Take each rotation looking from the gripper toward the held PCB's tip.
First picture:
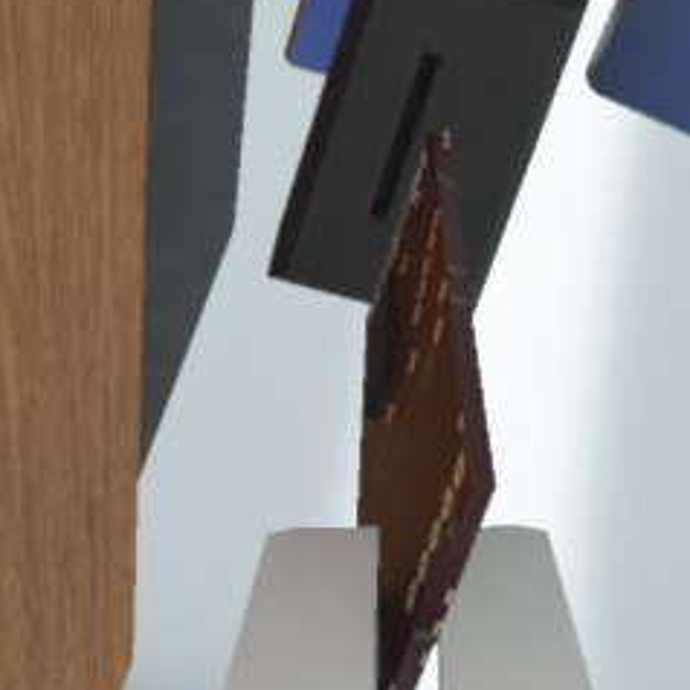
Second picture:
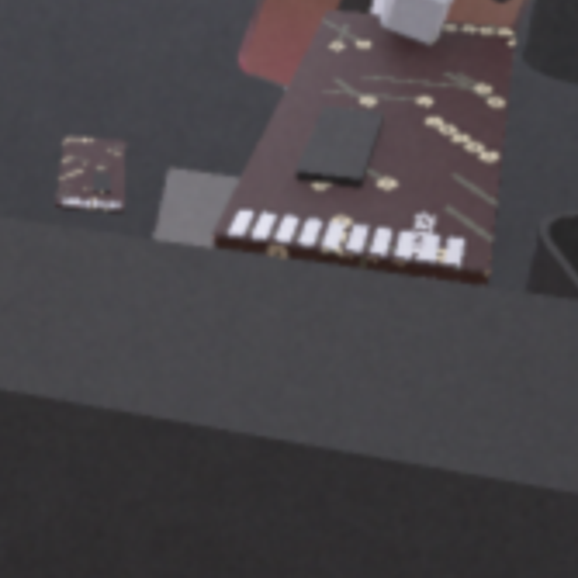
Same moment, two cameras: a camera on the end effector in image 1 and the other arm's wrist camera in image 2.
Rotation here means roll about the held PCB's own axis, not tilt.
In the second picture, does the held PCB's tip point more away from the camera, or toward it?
Toward
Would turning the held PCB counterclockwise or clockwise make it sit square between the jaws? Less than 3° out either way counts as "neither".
Counterclockwise
